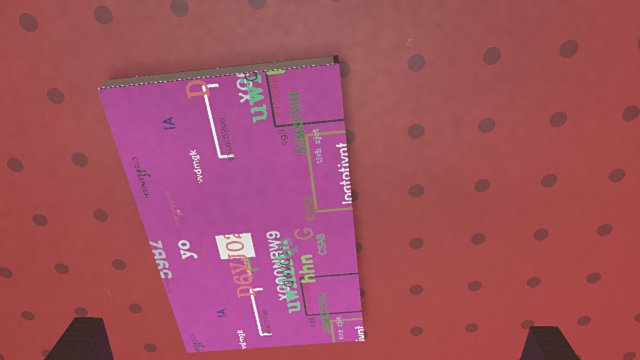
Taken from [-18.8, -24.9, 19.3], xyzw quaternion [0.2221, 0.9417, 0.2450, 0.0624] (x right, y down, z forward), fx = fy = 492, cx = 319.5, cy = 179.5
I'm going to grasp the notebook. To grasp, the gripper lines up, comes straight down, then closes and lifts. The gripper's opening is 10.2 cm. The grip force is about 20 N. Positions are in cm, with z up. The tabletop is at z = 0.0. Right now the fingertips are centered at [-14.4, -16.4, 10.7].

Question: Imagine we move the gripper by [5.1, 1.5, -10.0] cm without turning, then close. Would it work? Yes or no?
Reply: No

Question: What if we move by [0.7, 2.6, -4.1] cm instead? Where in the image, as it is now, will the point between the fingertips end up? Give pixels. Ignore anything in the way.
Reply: [334, 305]

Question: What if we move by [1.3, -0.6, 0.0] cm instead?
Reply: [257, 348]
